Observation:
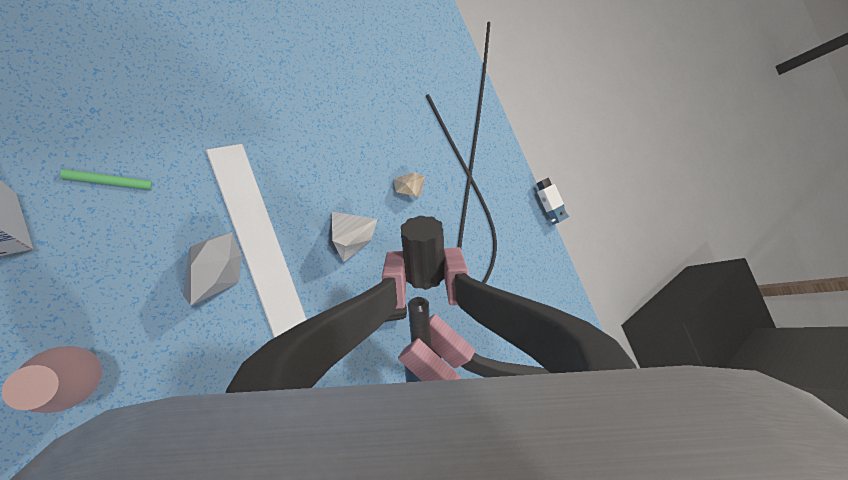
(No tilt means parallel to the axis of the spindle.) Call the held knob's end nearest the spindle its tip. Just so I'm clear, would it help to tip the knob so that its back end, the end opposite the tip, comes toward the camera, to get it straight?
No
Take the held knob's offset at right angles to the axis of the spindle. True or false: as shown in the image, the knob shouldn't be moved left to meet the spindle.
False
